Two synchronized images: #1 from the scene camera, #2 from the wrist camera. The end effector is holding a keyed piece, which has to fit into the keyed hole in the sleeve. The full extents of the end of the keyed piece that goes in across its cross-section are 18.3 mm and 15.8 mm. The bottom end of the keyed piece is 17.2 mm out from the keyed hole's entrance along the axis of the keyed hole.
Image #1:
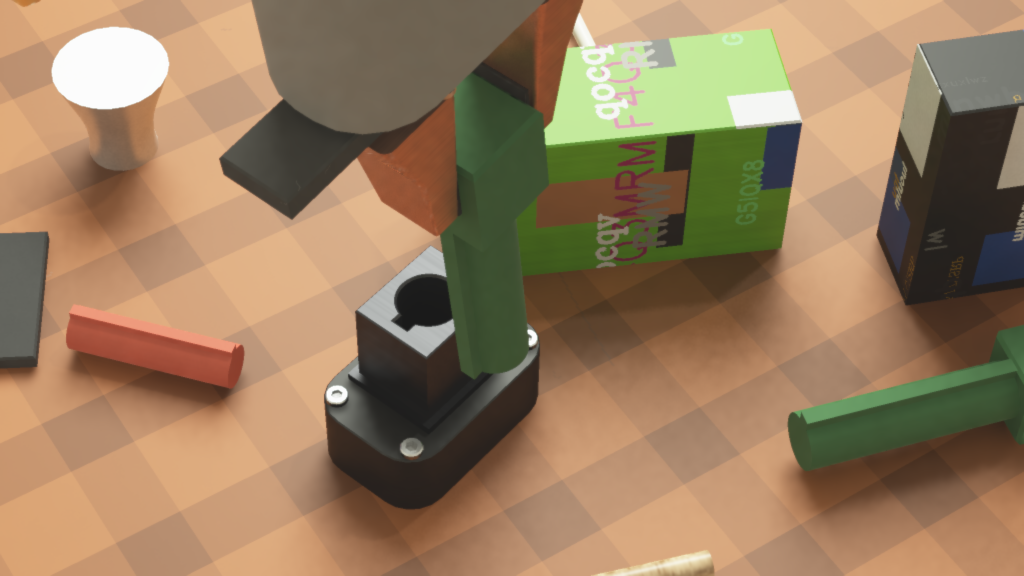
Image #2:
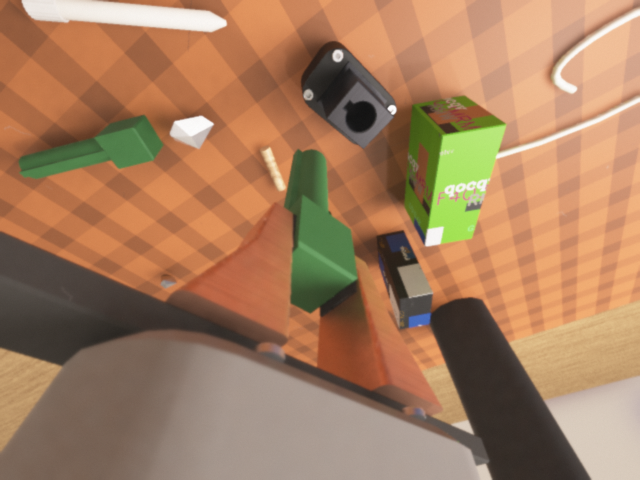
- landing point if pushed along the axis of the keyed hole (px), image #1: x=495, y=389
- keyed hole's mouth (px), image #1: x=428, y=299
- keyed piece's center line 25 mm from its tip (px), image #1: x=488, y=285

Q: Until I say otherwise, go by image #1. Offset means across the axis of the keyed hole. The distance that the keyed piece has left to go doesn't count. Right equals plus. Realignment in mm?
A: -16.3 mm

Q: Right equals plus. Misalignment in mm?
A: 16.3 mm
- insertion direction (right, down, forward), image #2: [-0.10, -0.68, 0.73]
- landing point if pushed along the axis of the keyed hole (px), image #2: x=309, y=149
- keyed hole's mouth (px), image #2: x=360, y=117
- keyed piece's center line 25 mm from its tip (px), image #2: x=310, y=186
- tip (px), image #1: x=496, y=345
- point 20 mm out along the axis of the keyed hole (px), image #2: x=369, y=133

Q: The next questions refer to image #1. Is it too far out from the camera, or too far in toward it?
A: Too far in toward the camera, 28.2 mm.

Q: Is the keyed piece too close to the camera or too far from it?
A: Too close
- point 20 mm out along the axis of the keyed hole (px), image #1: x=427, y=247
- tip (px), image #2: x=311, y=163

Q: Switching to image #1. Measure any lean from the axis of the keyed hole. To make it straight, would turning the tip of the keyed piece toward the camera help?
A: Yes

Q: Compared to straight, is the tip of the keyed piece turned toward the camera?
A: No
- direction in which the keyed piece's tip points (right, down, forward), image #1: [0.06, 0.56, 0.82]

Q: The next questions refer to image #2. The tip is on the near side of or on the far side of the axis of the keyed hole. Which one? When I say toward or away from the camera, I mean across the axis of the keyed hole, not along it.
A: far side

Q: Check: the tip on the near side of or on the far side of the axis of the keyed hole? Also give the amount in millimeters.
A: 6.3 mm to the far side

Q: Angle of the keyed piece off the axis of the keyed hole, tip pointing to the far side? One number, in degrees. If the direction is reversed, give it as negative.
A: +6

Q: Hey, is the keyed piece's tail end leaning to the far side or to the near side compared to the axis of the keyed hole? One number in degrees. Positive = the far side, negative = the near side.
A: -6
